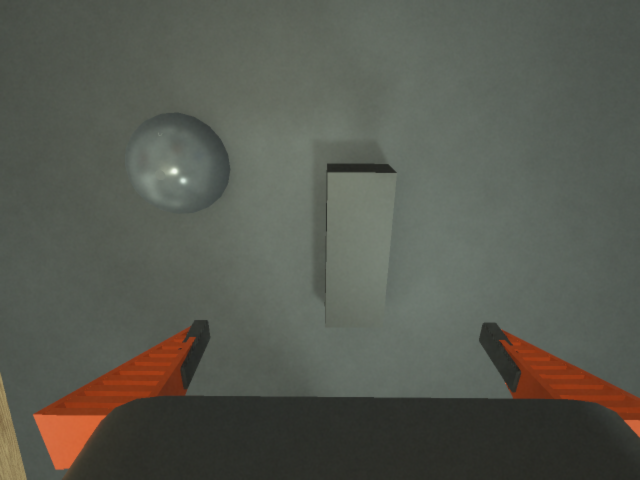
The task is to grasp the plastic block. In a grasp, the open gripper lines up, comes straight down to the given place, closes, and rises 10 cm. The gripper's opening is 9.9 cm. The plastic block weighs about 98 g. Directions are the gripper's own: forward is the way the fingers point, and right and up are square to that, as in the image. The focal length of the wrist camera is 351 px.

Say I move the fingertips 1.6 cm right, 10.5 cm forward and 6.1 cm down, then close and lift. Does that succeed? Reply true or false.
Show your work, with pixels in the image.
Open fingertips: [285, 309] and [424, 310]
Their height above the table: 1.1 cm
Way in: clear.
The fingers overlap it by 1.7 cm from their tips.
Width at the pads: 3.7 cm
Once gripped, the pads press on it head-on.
Weight: about 98 g
Center of mass: [355, 248], 5.1 cm horizontally from the middle of where it's gripped
The pads can hold that.
Answer: true

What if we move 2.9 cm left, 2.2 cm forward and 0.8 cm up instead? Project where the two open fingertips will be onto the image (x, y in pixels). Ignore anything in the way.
[154, 280] and [392, 283]

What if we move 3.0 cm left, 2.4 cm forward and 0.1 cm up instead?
[155, 292] and [387, 294]
